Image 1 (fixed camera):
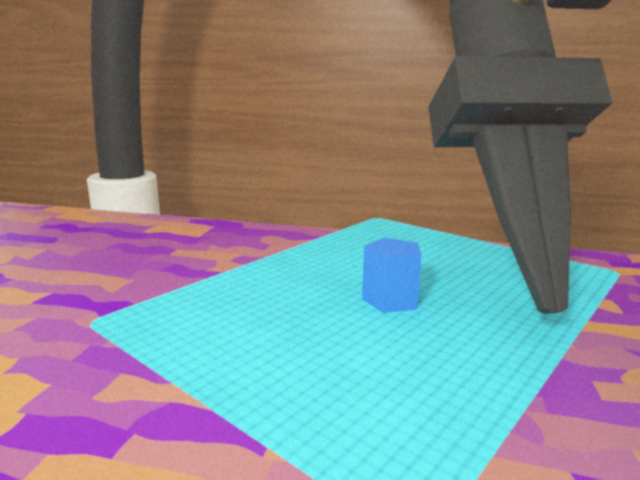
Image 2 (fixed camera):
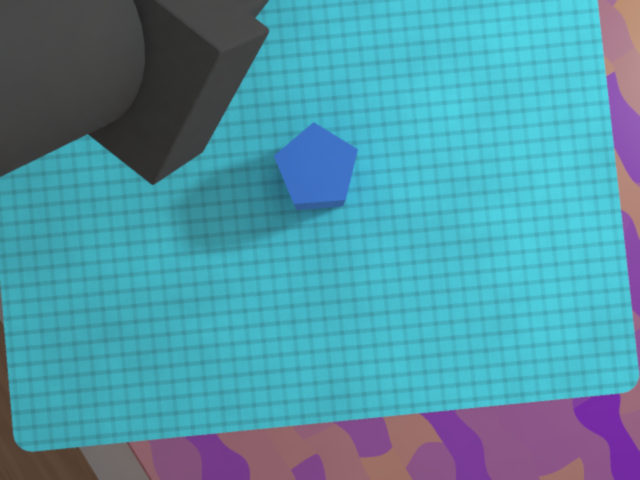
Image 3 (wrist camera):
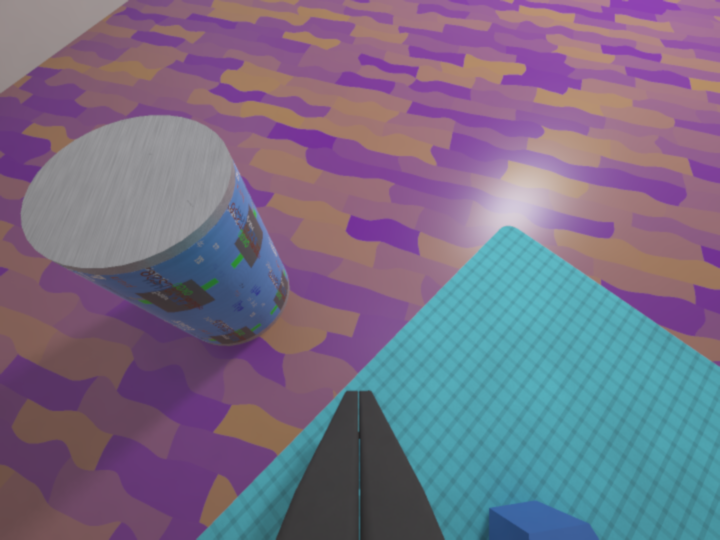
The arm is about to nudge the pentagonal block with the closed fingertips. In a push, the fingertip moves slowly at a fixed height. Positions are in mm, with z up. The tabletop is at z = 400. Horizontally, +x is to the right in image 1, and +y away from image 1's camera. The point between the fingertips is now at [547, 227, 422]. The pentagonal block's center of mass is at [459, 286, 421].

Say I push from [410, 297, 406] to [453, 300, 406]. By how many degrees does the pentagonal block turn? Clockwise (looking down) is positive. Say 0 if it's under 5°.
28
